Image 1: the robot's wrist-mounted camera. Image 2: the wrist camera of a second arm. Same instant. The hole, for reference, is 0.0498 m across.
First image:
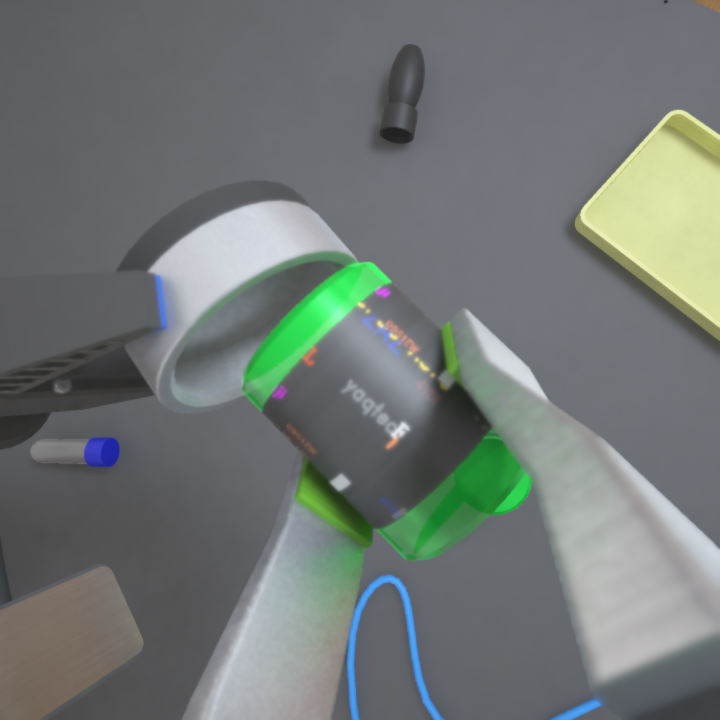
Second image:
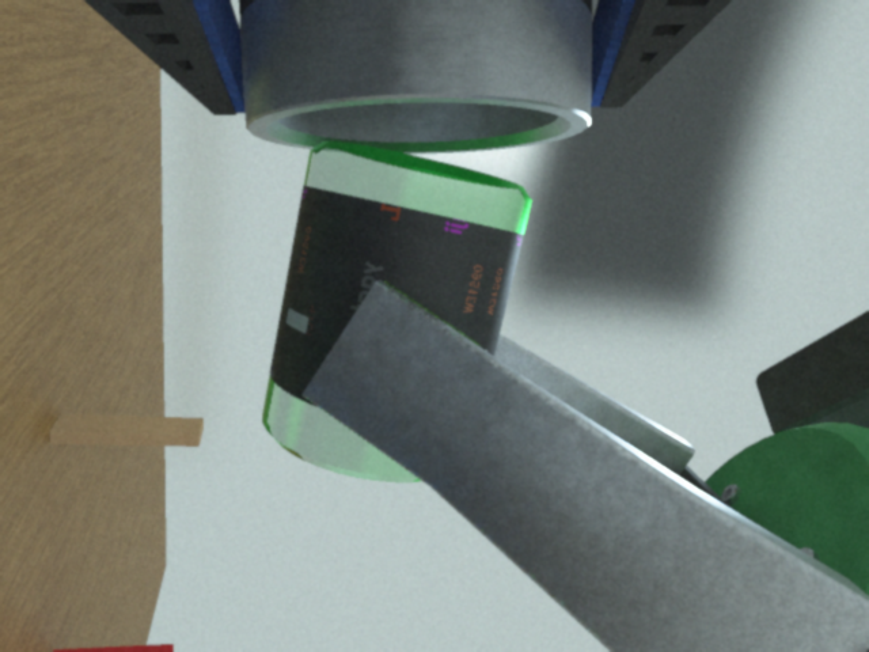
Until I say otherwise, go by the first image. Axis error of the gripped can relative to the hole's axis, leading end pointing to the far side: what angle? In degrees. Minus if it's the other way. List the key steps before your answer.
If it were straight, the gripped can would be seen about 67° from end-on
It's seen about 79° from end-on
Its rear end leans 79 - 67 = 12° to the far side, so its leading end points to the near side
=> -12

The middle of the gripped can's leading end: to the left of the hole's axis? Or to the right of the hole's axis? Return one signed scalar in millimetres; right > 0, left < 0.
9.3

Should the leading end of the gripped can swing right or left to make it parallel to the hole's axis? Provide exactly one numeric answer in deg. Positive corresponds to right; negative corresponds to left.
7

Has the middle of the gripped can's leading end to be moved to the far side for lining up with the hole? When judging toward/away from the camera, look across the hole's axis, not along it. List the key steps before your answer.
The first image: leading end at (304, 324), hole at (268, 338)
The second image: leading end at (423, 166), hole at (419, 133)
Let g be the gap along the axis, d the offset away from the first image's camera, and s the offset to the right in the first image
s ≈ 9.3 mm
In the first image it looks 2.3 mm out along the axis: 0.91 g + 0.41 d - 0.02 s = 2.3
In the second image it looks 0.8 mm across the axis (right is positive): -0.92 d - 0.39 s = 0.8
Solving: g = 4.9 mm, d = -4.8 mm
=> yes
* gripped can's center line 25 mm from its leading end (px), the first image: (376, 396)
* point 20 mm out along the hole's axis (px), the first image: (314, 398)
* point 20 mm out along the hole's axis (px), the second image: (421, 244)
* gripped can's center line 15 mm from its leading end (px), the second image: (408, 241)
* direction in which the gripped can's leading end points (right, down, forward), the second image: [0.21, -0.96, -0.16]
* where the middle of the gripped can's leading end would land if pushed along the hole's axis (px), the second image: (423, 141)
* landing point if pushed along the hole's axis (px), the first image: (293, 310)

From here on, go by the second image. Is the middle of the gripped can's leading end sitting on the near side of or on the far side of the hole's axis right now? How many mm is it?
10.4 mm to the far side

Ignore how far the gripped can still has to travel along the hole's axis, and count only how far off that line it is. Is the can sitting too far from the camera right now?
Yes

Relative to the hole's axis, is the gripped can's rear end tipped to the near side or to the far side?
far side
